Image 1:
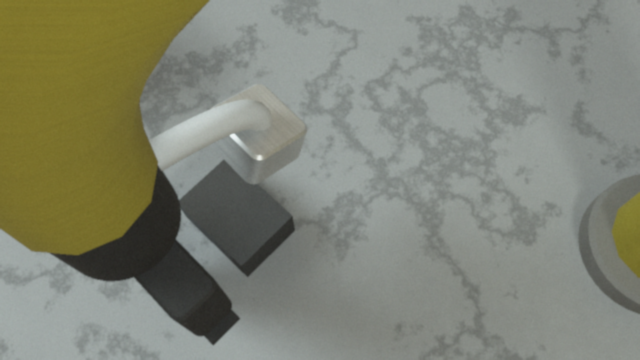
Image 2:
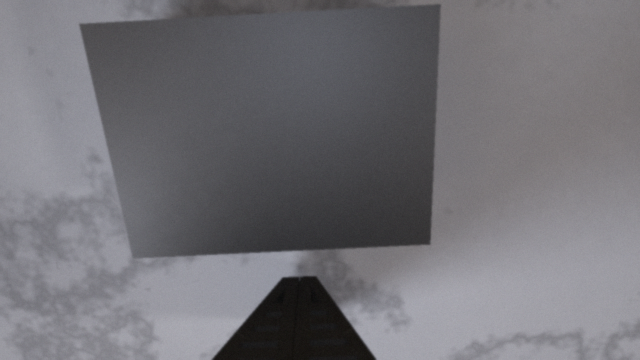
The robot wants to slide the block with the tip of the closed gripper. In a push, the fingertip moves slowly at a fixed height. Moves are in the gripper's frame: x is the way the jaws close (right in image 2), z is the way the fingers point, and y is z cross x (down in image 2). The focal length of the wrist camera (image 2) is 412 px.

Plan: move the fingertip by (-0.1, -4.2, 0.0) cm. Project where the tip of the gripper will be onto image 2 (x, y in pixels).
(286, 160)

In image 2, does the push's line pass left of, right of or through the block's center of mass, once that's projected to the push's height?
Through it

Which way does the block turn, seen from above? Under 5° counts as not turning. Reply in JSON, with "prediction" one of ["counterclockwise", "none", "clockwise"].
{"prediction": "none"}
